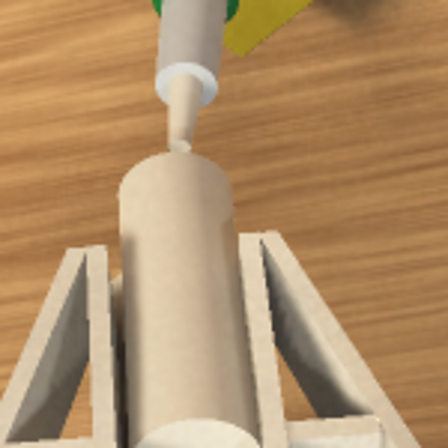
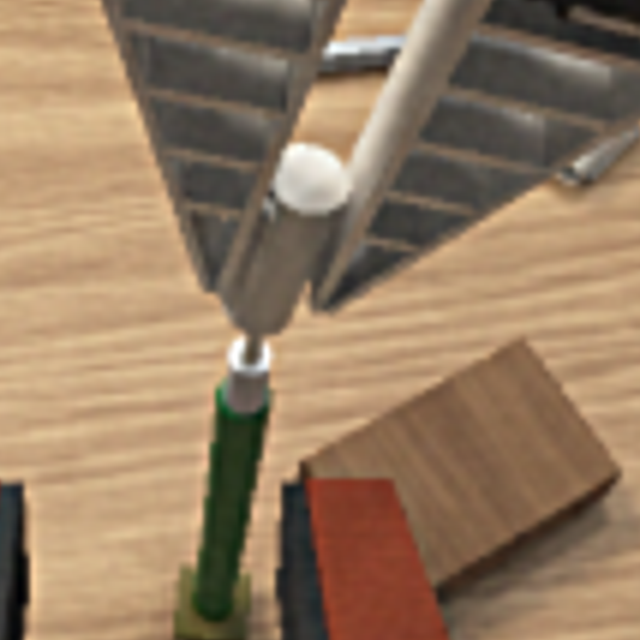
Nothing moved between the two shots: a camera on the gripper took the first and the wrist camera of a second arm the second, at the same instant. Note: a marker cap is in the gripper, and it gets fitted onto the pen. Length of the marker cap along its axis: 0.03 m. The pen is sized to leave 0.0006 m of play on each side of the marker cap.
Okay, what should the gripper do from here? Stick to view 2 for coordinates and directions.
Tilt the marker cap's tail end 7.3° to the left and 2.3° nearer to the camera, pivoting on its leading end. Then push it straight on.
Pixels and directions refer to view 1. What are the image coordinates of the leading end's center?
(175, 192)
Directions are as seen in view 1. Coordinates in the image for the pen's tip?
(179, 147)
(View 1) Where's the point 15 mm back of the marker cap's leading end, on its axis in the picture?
(184, 316)
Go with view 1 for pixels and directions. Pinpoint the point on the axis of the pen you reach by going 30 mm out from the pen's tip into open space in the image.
(152, 410)
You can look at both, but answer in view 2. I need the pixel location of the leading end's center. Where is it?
(257, 306)
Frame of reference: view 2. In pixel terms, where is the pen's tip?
(254, 328)
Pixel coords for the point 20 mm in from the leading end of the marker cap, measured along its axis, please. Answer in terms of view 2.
(290, 225)
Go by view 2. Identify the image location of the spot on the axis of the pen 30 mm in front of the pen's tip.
(271, 209)
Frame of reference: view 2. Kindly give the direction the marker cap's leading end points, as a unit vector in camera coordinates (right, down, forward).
[-0.13, 0.44, 0.89]
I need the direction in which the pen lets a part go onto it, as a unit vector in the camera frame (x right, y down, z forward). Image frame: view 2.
[0.01, 0.43, 0.90]
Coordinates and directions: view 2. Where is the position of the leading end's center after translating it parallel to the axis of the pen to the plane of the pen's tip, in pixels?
(254, 327)
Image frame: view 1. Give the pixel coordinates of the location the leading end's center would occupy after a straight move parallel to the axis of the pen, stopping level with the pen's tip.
(179, 146)
